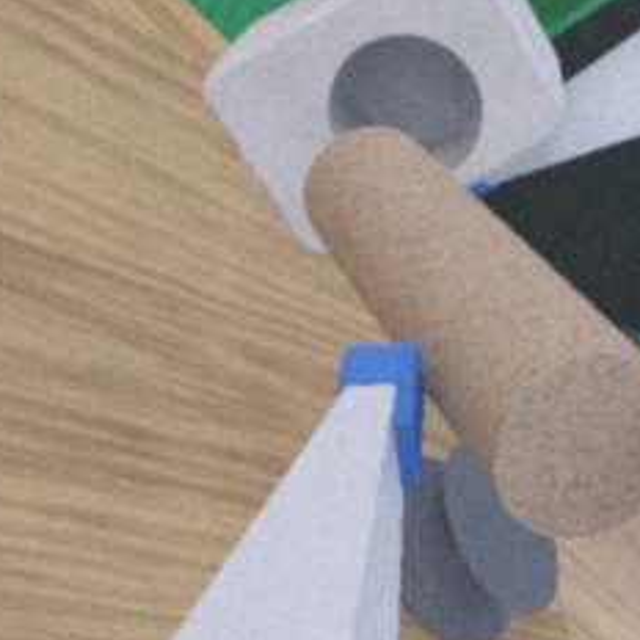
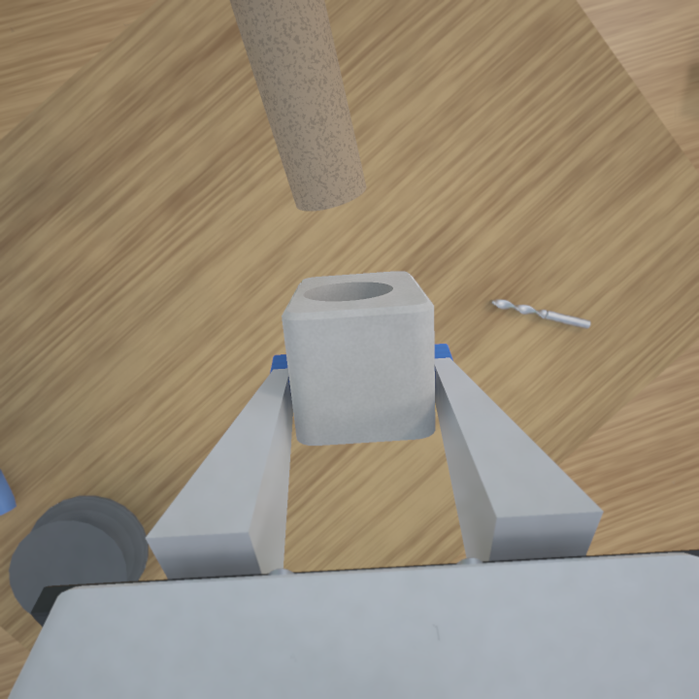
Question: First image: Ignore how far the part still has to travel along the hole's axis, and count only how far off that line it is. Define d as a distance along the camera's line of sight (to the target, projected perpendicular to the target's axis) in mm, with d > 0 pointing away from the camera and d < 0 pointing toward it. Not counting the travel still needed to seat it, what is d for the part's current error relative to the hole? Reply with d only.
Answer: 7
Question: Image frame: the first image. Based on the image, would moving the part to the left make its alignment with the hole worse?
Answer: Yes
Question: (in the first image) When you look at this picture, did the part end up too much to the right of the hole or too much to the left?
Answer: left
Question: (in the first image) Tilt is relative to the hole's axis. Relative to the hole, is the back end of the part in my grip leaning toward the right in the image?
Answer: Yes
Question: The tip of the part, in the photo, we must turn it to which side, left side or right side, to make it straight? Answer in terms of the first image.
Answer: right
